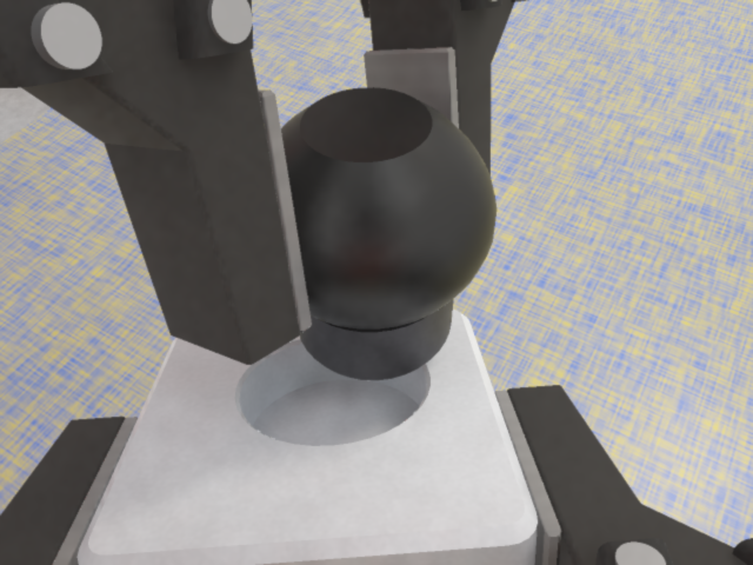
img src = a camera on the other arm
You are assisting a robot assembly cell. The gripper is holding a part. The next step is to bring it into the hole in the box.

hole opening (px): (333,381)
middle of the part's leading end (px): (374,320)
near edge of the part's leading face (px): (380,380)
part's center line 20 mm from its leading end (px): (370,225)
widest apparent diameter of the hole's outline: 188 px
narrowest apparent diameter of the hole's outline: 107 px
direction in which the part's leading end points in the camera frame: [0.02, 0.68, 0.73]
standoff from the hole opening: 4.5 mm
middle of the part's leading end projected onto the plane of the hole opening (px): (375,344)

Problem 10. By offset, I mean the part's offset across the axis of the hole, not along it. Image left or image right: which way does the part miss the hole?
Image right

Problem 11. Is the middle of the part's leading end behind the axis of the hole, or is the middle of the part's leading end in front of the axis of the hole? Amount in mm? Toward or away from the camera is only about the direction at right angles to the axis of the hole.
9.4 mm behind

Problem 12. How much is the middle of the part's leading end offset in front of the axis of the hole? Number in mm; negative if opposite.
-9.4

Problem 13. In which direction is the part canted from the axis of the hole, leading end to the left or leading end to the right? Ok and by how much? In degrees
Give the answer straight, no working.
0.1° left

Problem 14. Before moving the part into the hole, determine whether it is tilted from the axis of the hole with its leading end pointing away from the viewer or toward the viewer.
away

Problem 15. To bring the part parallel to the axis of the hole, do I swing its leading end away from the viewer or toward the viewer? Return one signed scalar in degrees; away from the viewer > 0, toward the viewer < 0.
-21.0
